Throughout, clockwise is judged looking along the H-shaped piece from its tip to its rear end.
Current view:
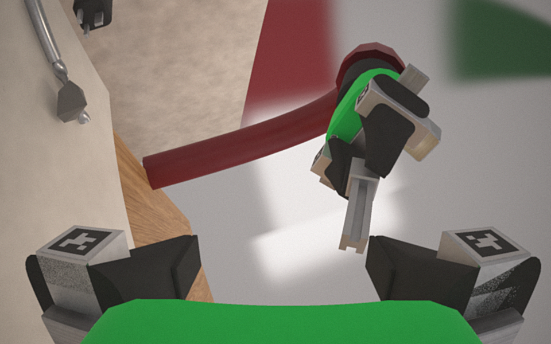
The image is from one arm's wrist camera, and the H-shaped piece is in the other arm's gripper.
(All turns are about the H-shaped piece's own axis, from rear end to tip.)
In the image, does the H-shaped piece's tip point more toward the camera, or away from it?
toward
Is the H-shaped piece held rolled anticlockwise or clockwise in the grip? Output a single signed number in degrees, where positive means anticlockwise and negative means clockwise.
25
